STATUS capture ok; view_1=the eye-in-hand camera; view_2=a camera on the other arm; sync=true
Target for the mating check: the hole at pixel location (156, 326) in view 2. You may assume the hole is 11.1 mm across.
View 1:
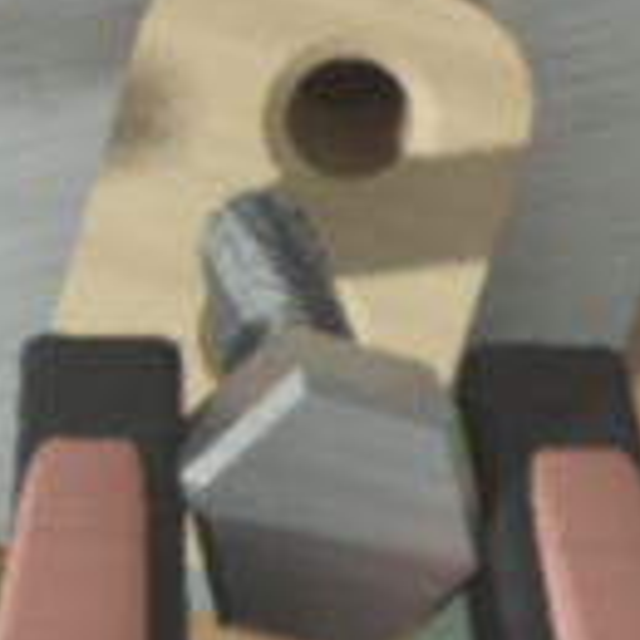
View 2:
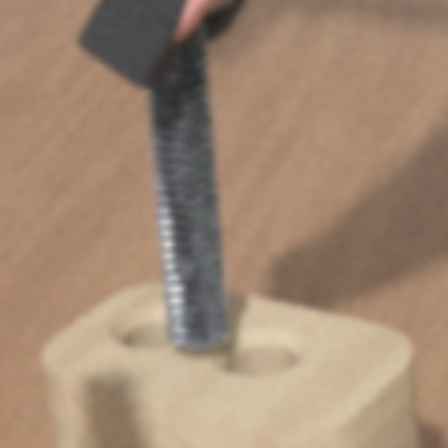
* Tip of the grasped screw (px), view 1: (256, 244)
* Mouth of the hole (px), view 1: (349, 122)
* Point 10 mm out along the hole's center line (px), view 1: (352, 146)
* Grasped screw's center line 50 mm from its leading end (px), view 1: (317, 454)
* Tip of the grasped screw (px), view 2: (198, 338)
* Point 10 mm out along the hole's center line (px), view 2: (149, 270)
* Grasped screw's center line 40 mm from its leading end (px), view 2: (177, 86)
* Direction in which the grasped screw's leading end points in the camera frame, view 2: [0.08, 0.95, 0.31]
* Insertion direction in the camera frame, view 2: [0.11, 0.91, 0.39]
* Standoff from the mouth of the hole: 0.29 cm
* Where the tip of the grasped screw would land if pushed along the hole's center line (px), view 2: (200, 354)
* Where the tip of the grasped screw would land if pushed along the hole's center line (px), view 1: (257, 236)
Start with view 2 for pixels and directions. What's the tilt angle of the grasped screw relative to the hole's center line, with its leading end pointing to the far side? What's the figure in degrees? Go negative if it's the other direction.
-5
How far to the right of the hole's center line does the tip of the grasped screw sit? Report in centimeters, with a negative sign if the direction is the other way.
0.63
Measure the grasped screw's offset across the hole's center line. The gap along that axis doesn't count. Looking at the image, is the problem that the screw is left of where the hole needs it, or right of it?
It's right of it.
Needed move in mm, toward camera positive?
-11.2 mm
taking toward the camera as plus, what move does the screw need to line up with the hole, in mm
-11.2 mm
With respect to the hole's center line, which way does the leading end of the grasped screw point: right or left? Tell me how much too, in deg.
Left, 2 degrees
